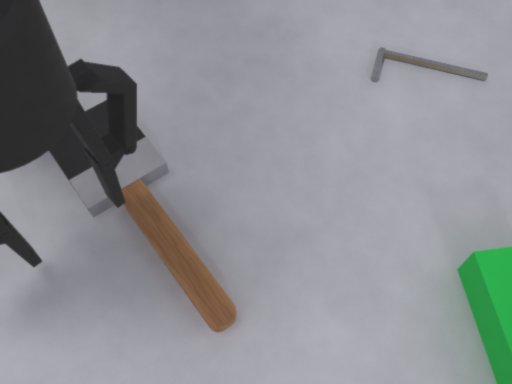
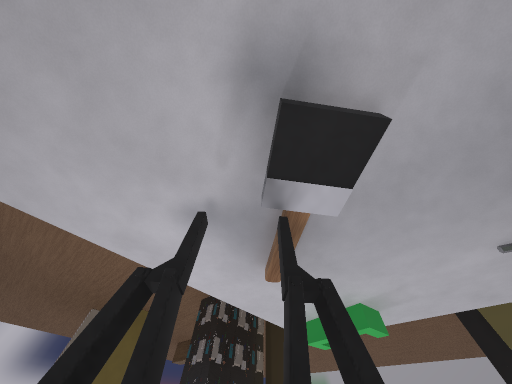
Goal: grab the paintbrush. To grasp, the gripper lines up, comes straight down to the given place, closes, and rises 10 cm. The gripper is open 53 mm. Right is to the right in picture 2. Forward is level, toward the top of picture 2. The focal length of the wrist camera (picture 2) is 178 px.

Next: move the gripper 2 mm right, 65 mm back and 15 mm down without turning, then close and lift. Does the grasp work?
No.

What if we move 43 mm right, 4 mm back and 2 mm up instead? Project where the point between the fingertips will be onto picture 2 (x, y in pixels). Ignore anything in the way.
[300, 228]

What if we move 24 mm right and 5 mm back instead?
[274, 226]

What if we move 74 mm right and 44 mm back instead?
[329, 258]
